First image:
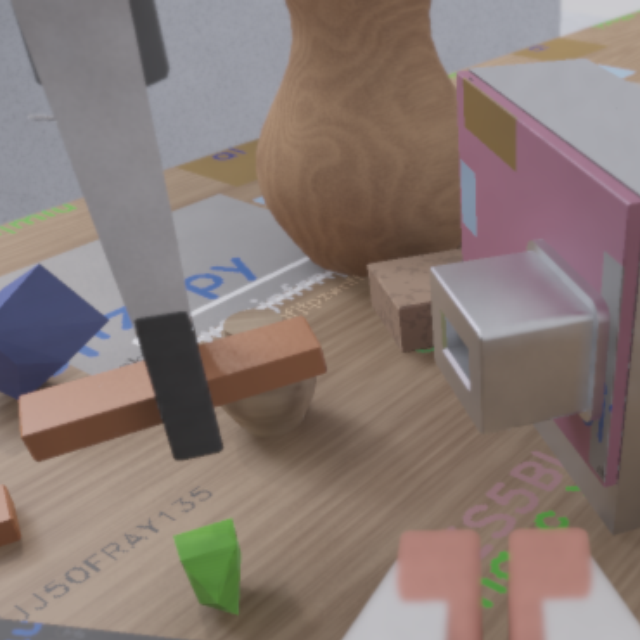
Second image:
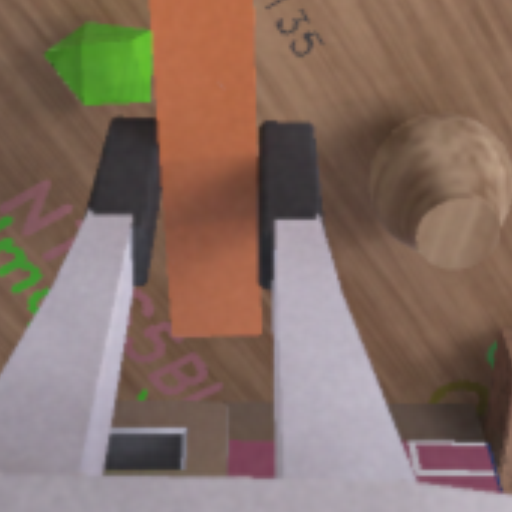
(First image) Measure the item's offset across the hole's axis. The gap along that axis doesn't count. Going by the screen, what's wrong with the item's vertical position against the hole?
It's high

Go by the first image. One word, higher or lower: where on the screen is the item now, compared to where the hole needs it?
higher

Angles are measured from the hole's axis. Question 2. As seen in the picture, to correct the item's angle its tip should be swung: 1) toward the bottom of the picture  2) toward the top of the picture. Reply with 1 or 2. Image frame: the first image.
1

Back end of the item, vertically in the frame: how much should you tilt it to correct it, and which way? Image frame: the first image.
6.2°, up

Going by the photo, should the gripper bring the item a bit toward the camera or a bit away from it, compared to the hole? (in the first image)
A bit toward the camera, 11 mm.

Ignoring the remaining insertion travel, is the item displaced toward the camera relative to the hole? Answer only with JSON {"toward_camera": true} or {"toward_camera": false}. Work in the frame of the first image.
{"toward_camera": false}

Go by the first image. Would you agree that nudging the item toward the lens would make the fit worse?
No
